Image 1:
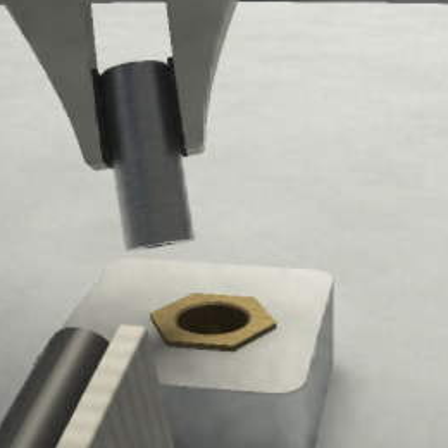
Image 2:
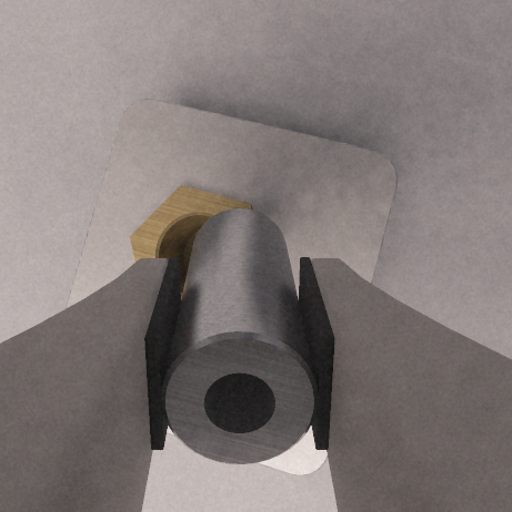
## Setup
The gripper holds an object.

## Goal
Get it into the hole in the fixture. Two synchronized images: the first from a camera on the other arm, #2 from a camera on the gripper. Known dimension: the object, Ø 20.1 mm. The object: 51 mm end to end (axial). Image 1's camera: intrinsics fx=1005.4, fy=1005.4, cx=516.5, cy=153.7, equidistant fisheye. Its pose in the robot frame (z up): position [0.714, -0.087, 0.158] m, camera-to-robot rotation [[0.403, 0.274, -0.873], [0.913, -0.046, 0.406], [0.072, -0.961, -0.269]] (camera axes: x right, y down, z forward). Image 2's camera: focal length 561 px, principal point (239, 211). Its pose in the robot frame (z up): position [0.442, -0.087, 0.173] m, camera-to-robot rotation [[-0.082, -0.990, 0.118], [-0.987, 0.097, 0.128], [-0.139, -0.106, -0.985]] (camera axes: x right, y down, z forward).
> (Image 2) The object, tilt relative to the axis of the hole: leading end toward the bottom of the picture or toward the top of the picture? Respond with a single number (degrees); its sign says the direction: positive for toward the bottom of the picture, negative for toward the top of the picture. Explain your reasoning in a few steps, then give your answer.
Leading end at (239, 253)
50 mm back along its center line: (239, 400)
If it were straight, that would be at (184, 240)
The difference has a component of 163.0 px toward the bottom of the picture
At about 8.0 px/mm, that's 163.0 / 8.0 = 20.4 mm
Its tail end leans asin(20.4 / 50) = 24° that way, so its leading end points toward the top of the picture
Final answer: -24
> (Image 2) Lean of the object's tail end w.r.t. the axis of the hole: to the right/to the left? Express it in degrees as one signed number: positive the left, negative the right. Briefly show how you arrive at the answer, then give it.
Leading end at (239, 253)
50 mm back along its center line: (239, 400)
If it were straight, that would be at (184, 240)
The difference has a component of 49.1 px to the right
At about 7.77 px/mm, that's 49.1 / 7.77 = 6.3 mm
Its tail end leans asin(6.3 / 50) = 7° that way, so its leading end points to the left
Final answer: -7
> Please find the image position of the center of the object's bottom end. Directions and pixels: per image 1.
(160, 245)
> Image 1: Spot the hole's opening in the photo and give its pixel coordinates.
(212, 317)
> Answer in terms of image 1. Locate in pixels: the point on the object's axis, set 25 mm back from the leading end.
(146, 157)
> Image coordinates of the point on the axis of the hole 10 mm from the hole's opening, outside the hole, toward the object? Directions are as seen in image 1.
(211, 286)
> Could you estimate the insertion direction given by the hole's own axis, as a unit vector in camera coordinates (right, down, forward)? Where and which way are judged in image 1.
[-0.07, 0.96, 0.27]
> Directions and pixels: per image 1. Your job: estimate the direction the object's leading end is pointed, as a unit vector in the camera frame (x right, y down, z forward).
[0.19, 0.98, -0.08]
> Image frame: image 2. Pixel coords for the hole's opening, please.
(197, 255)
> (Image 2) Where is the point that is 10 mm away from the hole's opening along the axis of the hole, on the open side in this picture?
(189, 254)
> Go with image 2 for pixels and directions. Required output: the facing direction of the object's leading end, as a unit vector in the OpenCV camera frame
[0.00, -0.31, 0.95]
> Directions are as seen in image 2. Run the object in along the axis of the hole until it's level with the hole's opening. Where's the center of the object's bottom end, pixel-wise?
(252, 256)
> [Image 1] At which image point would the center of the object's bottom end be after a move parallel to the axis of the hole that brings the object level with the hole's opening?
(164, 319)
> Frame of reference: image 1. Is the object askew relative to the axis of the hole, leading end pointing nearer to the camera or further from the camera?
nearer
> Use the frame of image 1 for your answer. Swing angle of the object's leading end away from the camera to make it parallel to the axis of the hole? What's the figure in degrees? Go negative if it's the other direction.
+24
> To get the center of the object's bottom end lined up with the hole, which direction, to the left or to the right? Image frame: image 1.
right
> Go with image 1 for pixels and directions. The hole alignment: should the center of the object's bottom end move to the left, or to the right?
right
